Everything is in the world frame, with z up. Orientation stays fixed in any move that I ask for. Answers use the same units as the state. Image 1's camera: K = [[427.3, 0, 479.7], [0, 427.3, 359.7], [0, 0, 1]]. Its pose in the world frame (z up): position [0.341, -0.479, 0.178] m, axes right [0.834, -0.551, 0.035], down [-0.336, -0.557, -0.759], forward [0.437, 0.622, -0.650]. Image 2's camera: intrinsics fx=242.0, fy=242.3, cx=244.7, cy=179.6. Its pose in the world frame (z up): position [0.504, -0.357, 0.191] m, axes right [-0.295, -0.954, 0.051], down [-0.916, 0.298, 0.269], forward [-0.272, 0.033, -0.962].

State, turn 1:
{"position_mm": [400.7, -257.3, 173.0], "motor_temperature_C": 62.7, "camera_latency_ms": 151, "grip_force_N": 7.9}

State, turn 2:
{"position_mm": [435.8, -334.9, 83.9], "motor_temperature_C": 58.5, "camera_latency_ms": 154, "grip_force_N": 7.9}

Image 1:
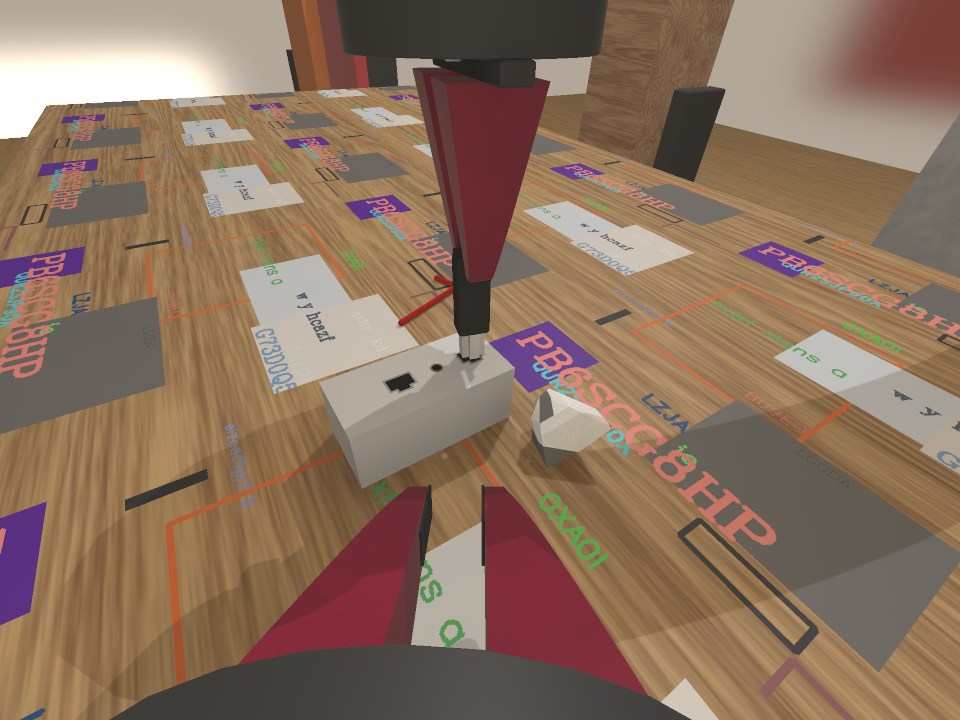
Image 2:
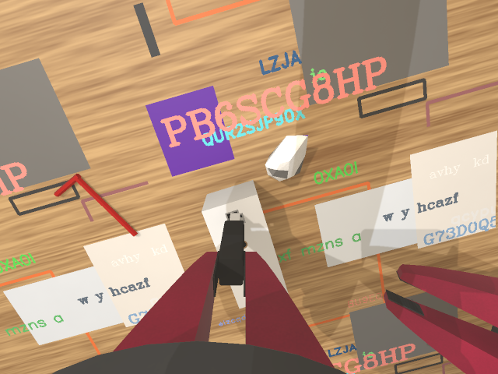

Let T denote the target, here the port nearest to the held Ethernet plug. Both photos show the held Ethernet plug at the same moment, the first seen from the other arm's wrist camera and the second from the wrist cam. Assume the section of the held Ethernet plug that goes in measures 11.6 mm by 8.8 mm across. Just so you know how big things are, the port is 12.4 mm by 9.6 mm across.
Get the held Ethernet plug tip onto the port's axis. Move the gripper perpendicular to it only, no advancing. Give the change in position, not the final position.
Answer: [-0.5, 0.7, 0.0]
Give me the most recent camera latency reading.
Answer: 154 ms
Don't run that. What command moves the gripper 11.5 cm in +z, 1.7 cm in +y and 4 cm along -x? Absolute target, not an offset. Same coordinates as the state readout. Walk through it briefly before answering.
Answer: Now at [435.8, -334.9, 83.9]
Move by [-40.0, 17.0, 115.0]
x: 435.8 - 40.0 = 395.8
y: -334.9 + 17.0 = -317.9
z: 83.9 + 115.0 = 198.9
Answer: [395.8, -317.9, 198.9]
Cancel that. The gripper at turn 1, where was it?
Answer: [400.7, -257.3, 173.0]
